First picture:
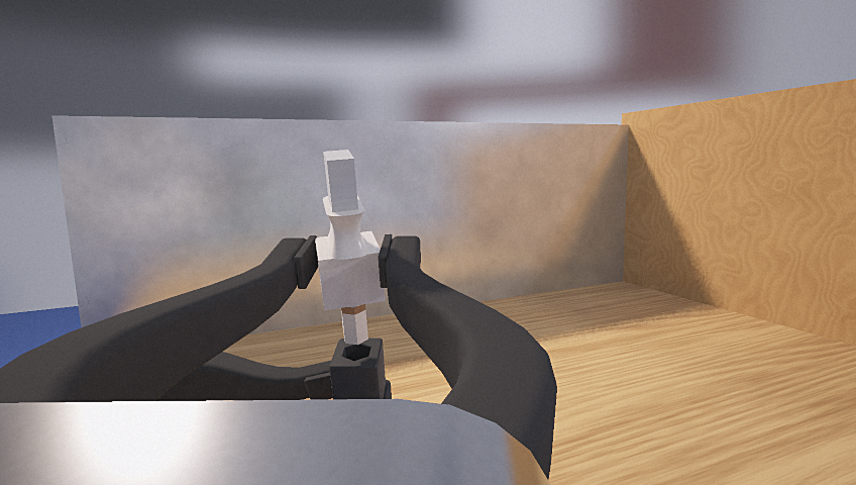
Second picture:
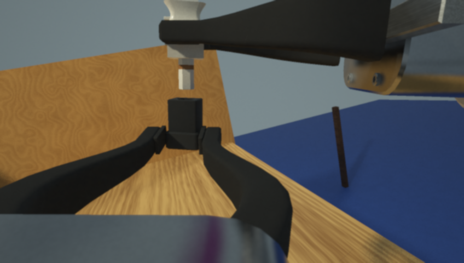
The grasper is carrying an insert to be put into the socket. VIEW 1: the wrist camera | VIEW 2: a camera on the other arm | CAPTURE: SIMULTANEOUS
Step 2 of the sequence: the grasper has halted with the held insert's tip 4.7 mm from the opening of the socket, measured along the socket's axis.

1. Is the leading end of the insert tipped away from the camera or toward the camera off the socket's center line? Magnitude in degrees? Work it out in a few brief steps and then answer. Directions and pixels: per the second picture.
If it were straight, the insert would be seen about 86° from end-on
It's seen about 86° from end-on
Its rear end leans 86 - 86 = 0°
Final answer: 0°

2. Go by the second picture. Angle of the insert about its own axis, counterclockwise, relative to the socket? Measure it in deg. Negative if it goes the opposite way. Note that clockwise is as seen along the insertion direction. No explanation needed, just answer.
17

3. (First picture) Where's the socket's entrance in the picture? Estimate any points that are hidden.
(356, 351)

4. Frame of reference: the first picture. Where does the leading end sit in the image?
(356, 338)

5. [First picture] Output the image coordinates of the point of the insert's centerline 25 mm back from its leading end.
(347, 255)

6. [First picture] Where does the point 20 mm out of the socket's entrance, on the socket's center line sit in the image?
(350, 288)

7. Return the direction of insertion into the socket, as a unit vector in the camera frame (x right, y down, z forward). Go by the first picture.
[0.03, 0.93, 0.36]

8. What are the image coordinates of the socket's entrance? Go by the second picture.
(185, 98)

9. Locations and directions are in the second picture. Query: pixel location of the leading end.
(186, 89)

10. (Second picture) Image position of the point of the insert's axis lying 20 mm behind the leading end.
(185, 46)

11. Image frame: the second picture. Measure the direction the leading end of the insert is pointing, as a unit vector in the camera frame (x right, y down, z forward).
[-0.02, 0.98, 0.21]

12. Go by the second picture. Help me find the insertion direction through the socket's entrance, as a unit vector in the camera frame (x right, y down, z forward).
[-0.02, 0.98, 0.21]

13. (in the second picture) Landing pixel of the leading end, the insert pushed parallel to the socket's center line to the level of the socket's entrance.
(186, 98)

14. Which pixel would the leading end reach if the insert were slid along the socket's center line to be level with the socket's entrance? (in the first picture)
(357, 352)
